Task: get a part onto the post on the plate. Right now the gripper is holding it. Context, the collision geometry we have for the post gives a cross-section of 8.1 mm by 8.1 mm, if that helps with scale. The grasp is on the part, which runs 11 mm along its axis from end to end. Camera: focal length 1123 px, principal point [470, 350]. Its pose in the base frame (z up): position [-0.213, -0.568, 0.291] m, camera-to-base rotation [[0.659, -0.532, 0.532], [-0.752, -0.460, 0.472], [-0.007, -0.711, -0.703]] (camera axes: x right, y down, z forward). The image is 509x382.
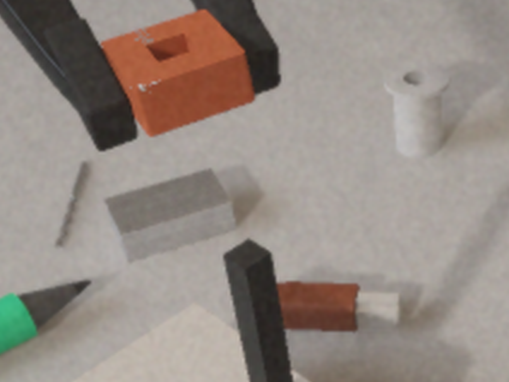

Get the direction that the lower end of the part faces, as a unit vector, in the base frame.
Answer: [0.03, -0.06, -1.00]
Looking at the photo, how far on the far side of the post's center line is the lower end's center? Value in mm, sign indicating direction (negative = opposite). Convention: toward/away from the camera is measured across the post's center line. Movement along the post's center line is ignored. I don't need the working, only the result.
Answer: 6
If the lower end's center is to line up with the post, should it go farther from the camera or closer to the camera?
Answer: closer
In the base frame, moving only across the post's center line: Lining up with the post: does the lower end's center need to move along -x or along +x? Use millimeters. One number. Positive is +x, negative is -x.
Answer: 2
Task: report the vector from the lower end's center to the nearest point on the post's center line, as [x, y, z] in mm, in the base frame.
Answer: [2.0, -8.9, 0.0]
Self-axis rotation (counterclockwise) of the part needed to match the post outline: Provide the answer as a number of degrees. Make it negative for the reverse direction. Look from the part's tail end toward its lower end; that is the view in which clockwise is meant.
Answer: 19
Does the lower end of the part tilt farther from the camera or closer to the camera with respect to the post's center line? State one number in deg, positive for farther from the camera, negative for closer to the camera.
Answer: -2
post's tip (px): [247, 253]
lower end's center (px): [185, 95]
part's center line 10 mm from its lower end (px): [173, 53]
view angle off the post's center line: 51°
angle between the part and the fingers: 67°
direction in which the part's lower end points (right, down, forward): [0.07, 0.72, 0.69]
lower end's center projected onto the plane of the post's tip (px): [216, 241]
